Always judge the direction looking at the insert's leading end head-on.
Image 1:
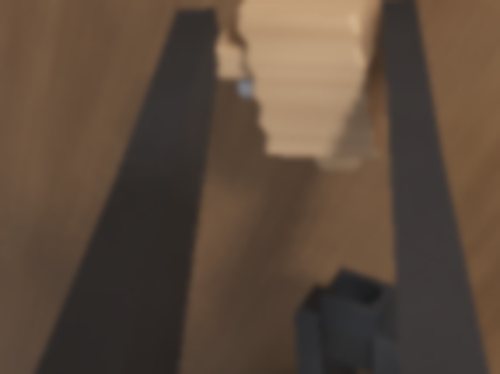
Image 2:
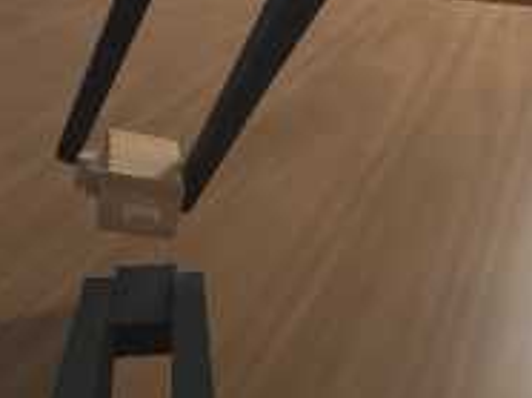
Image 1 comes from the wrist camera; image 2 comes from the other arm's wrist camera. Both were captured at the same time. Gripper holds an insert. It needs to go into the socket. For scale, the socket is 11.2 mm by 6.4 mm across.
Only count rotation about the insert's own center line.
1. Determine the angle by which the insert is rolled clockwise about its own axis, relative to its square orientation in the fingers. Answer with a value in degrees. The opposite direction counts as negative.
-14.0
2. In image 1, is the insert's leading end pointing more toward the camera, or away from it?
Away
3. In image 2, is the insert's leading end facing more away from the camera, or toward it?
Toward
